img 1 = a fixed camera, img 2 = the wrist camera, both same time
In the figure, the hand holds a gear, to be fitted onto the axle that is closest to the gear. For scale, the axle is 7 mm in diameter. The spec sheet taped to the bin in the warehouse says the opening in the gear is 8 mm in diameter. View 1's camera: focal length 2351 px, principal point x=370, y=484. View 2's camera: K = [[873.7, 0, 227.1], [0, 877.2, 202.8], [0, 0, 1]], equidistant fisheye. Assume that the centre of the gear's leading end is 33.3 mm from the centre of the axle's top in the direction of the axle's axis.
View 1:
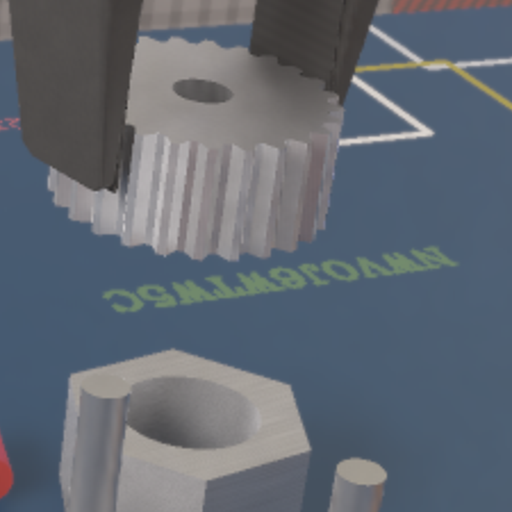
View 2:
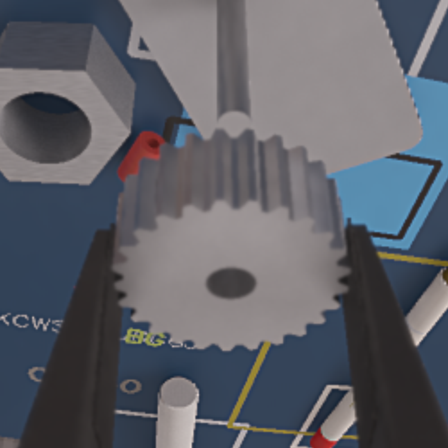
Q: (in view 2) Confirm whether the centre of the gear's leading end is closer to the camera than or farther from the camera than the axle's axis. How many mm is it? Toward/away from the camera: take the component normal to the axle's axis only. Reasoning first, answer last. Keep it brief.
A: View 2: leading end at x=229, y=212, axle at x=234, y=124
View 1: leading end at x=188, y=197, axle at x=106, y=386
Let g be the gap along the axis, d the offset away from view 2's camera, and s the offset to the right in view 2
s ≈ -1.2 mm
In view 2 it looks 14.5 mm out along the axis: 0.66 g + 0.75 d = 14.5
In view 1 it looks 7.8 mm across the axis (right is positive): -0.7 d - 0.71 s = 7.8
Solving: g = 33.2 mm, d = -9.9 mm
Answer: 9.9 mm closer
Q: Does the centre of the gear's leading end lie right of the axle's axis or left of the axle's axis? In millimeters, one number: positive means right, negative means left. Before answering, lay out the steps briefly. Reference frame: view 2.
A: Leading end at x=229, y=212, axle at x=234, y=124
Gap along the axis ≈ 33.3 mm
Pushed straight on, it lands at x=227, y=86
Its miss has a component of 6.3 px left
Scale that way ≈ 5.04 px/mm
Offset = 6.3 / 5.04 = 1.2 mm
Answer: -1.2
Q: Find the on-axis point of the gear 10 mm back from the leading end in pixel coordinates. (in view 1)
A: x=197, y=127
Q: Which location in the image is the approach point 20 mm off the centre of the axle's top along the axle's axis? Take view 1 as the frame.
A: x=121, y=259
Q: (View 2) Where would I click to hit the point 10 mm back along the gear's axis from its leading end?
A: x=230, y=258
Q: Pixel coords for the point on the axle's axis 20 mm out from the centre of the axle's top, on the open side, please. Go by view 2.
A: x=236, y=196
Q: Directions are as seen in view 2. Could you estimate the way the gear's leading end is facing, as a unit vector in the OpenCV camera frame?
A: [-0.01, -0.72, 0.69]
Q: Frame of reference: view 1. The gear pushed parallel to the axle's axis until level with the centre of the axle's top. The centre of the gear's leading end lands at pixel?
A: x=159, y=414
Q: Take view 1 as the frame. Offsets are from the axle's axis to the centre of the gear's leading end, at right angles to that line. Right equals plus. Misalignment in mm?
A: 7.9 mm
